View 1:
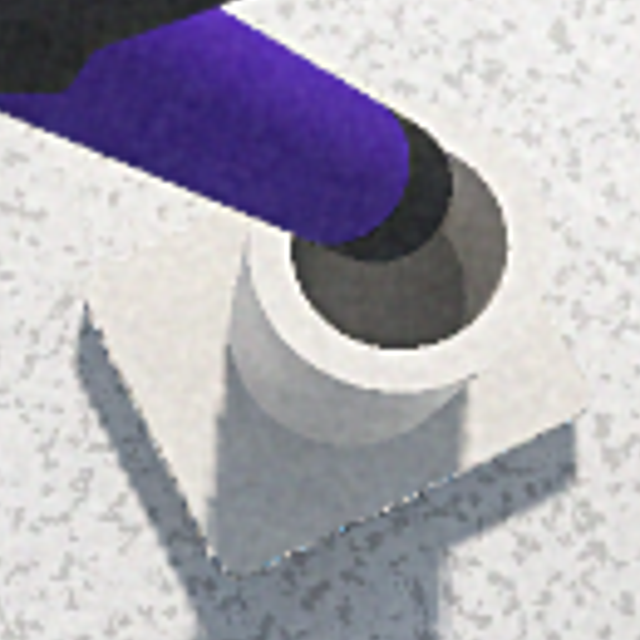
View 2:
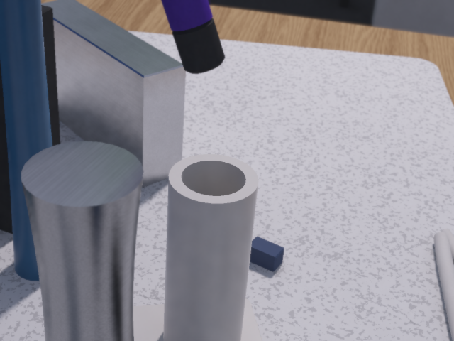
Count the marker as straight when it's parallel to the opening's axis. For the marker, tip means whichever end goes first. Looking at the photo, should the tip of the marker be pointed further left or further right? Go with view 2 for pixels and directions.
It should be pointed further left.

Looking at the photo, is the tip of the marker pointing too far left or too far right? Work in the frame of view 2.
It's pointing too far right.

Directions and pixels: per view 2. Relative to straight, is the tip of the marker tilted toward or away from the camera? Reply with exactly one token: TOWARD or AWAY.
TOWARD

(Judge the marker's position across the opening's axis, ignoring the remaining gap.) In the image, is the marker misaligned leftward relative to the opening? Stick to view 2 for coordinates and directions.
Yes

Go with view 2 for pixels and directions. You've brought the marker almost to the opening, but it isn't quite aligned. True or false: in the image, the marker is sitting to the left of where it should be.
True
